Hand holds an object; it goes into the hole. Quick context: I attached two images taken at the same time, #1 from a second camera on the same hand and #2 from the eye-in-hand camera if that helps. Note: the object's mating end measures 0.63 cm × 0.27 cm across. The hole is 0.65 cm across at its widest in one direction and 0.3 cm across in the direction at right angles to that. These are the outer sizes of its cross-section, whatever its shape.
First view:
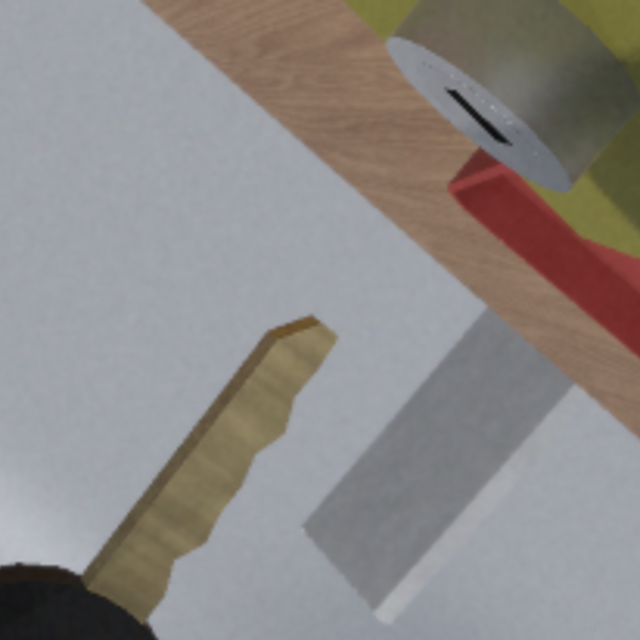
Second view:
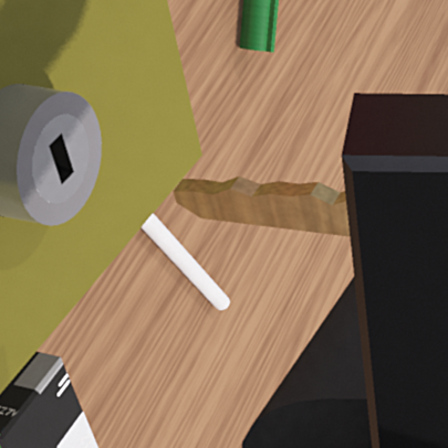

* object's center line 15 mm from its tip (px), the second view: [285, 203]
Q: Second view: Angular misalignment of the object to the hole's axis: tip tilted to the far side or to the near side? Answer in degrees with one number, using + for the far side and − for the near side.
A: +0.2
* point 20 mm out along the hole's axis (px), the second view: [193, 182]
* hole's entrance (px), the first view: [477, 116]
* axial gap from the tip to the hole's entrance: 19.1 mm
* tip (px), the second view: [179, 190]
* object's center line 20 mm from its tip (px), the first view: [171, 524]
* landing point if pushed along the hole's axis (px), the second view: [51, 167]
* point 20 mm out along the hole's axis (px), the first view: [306, 326]
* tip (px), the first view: [325, 325]
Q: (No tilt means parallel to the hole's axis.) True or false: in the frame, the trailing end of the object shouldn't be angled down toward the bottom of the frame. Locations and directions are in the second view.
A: False
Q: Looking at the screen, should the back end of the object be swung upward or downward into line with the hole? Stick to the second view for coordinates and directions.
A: downward
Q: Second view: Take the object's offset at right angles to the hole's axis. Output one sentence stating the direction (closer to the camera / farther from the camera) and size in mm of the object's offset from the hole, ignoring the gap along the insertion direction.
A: The object is 1.8 mm closer to the camera.
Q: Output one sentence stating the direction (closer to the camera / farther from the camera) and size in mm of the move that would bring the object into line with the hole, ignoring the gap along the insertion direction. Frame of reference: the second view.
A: Move it 1.8 mm farther from the camera.
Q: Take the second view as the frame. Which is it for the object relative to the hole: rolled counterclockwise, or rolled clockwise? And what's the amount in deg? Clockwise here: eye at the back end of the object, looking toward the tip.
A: 0.0°
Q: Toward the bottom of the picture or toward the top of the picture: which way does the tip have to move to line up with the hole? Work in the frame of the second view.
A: up
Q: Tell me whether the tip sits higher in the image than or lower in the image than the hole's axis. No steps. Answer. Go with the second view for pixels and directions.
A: lower
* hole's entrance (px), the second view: [61, 159]
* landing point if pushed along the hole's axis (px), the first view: [492, 121]
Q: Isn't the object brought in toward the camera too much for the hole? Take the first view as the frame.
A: Yes
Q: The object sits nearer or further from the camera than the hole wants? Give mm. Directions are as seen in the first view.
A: Nearer, 2.0 mm.
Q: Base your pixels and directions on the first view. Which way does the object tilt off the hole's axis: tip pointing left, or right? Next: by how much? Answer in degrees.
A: 1.5° left
